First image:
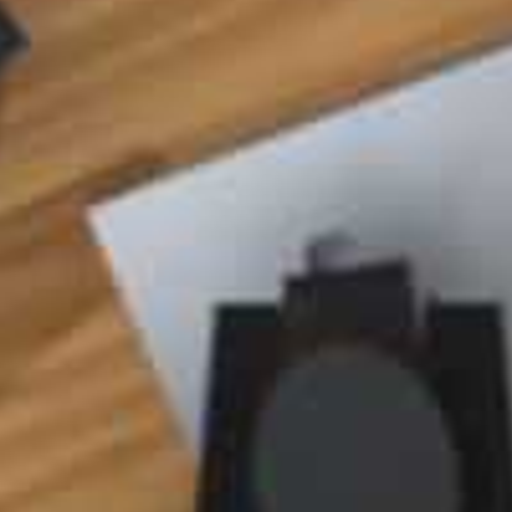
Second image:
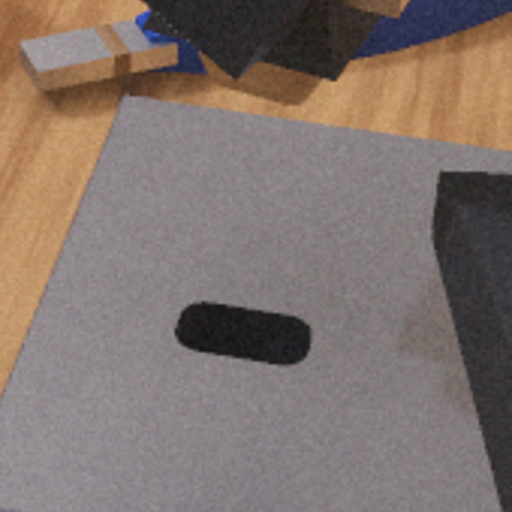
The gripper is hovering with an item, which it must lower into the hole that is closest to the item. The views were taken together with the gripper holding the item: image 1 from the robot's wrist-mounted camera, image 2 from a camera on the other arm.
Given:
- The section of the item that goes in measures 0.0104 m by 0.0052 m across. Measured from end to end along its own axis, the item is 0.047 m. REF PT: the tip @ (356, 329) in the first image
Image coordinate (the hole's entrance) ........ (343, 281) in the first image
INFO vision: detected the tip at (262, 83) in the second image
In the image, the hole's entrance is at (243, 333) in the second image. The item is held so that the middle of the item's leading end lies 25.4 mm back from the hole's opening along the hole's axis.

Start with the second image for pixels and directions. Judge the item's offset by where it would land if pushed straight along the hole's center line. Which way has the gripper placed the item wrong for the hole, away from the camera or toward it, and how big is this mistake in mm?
Away from the camera, 2 mm.

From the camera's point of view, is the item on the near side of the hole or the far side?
The far side.

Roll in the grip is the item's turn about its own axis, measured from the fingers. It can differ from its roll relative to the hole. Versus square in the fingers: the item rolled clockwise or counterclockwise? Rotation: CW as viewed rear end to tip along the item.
Counterclockwise

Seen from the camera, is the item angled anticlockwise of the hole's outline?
No

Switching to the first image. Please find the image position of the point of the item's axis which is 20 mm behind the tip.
(356, 383)

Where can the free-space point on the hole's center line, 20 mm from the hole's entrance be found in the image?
(342, 323)

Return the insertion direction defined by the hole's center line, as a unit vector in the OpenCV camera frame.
[0.00, -0.29, 0.96]

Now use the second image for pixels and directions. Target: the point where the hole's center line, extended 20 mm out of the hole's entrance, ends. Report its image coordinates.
(257, 149)

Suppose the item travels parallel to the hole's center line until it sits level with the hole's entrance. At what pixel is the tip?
(245, 320)

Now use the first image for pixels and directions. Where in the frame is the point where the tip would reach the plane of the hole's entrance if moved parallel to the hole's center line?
(356, 274)

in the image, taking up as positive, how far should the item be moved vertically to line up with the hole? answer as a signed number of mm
-1 mm

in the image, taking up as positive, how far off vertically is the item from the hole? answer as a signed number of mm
+1 mm
